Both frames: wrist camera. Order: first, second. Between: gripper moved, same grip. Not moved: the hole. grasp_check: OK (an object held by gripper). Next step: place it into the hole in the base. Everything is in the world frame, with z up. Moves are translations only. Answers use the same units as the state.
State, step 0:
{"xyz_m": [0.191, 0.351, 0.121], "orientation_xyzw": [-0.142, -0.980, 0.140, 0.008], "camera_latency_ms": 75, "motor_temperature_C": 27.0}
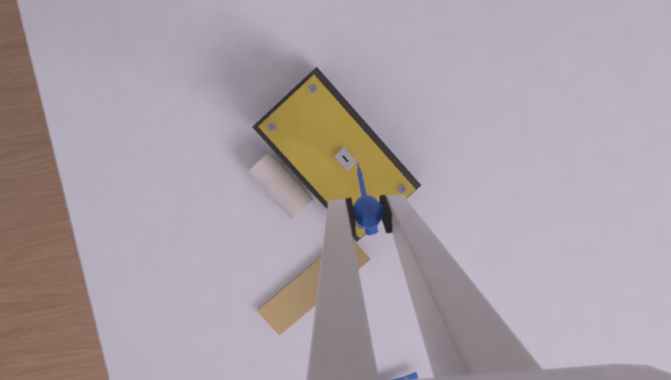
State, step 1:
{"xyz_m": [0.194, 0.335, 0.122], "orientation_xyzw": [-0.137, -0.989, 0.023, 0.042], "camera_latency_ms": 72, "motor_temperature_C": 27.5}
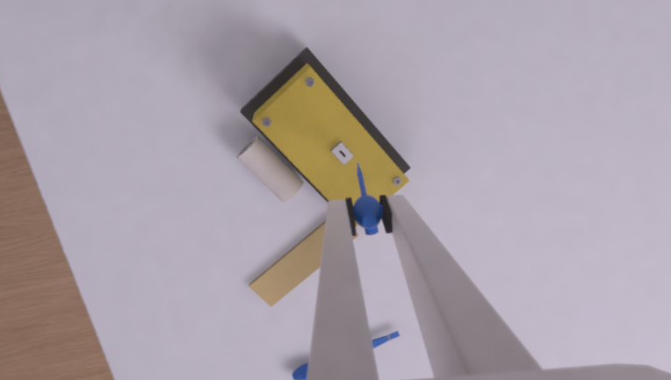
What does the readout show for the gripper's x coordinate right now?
0.194 m
